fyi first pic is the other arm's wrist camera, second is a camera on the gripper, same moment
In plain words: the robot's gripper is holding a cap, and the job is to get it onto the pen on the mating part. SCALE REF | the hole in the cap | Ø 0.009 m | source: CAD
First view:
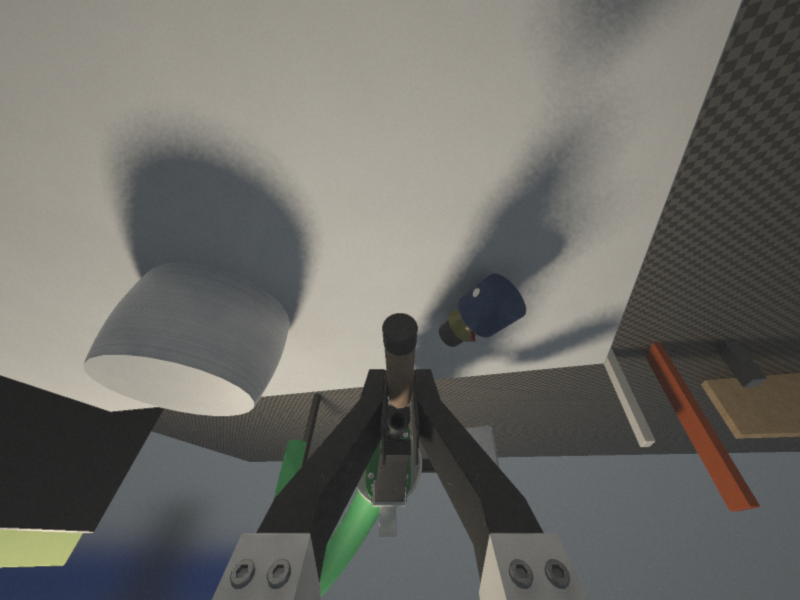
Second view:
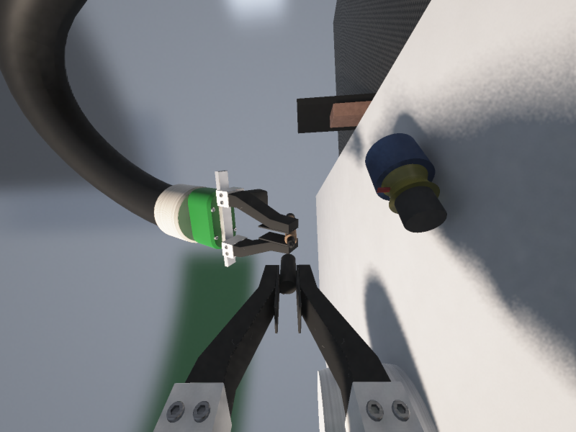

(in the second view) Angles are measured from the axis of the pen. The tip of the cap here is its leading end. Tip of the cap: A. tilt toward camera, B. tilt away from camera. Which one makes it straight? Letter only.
B
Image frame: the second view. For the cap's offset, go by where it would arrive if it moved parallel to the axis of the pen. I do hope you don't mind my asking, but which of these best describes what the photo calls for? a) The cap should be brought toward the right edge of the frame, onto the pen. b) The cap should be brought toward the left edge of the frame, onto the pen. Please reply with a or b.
a
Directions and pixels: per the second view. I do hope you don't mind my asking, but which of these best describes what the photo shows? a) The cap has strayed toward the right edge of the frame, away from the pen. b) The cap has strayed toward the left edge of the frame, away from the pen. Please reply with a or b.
b
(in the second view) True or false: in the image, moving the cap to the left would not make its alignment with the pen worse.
False
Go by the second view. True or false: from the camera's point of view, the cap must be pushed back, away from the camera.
False
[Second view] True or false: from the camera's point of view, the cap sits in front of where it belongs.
False
